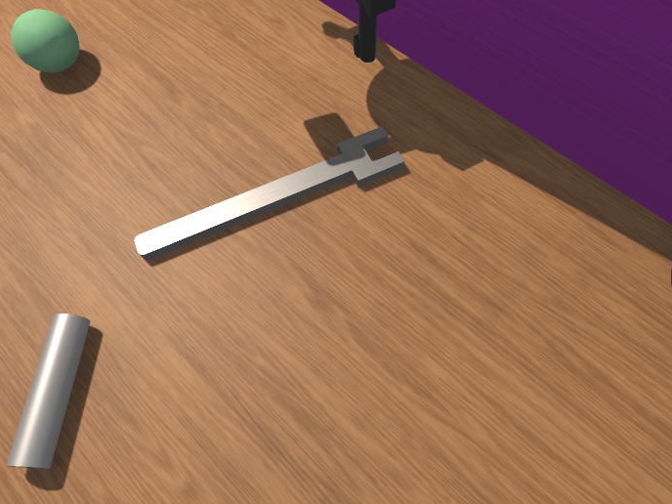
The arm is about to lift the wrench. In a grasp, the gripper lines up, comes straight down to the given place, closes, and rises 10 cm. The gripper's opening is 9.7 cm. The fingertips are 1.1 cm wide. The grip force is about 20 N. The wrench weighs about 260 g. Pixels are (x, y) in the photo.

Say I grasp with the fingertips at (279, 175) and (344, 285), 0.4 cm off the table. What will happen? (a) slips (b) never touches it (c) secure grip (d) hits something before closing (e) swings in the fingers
c
